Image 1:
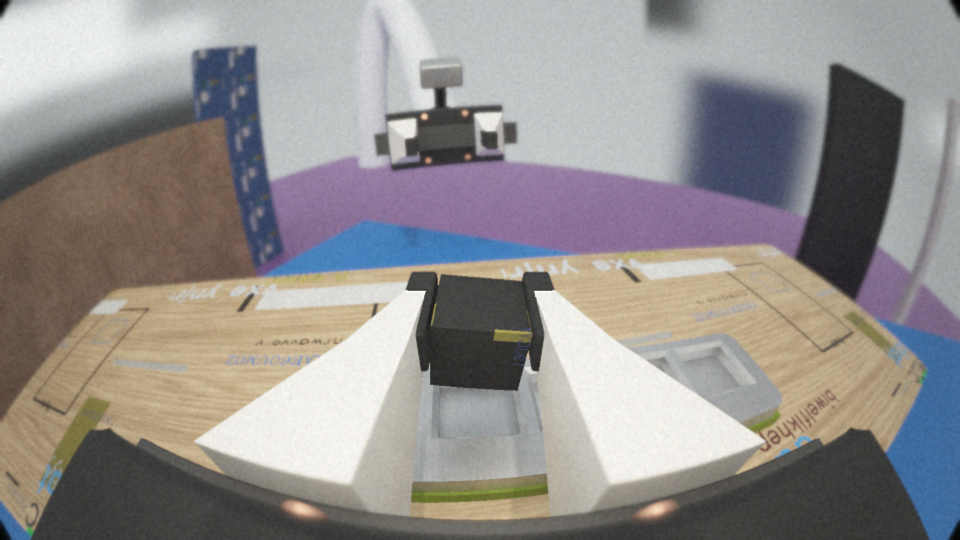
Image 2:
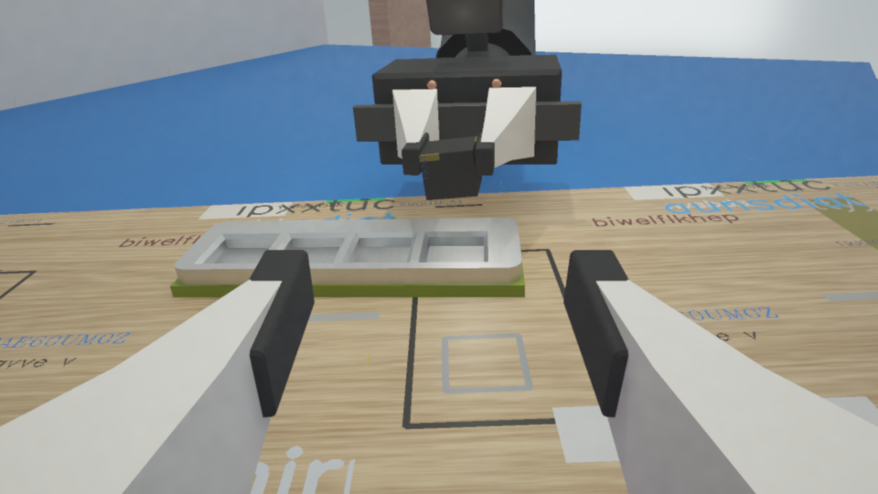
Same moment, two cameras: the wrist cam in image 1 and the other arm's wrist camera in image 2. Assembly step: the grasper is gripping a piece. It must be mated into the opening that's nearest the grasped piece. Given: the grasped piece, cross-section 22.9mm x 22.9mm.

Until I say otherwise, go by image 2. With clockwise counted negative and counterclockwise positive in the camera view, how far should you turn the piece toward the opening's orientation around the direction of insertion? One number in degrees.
+4°
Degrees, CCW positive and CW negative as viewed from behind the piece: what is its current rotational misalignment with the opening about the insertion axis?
-4°
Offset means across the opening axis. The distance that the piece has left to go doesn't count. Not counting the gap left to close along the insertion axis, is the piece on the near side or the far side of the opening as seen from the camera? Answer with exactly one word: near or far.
far
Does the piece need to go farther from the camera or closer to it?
Closer to the camera, by 5.5 mm.
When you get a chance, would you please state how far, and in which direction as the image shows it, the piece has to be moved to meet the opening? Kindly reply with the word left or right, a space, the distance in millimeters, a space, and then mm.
left 1.2 mm
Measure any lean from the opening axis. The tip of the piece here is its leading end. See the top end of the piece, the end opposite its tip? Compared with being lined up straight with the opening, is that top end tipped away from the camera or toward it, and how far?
Away from the camera, 2 degrees.
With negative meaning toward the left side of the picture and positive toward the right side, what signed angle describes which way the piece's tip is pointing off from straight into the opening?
+5°
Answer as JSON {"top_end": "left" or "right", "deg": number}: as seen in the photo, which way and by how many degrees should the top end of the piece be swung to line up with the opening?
{"top_end": "right", "deg": 5}
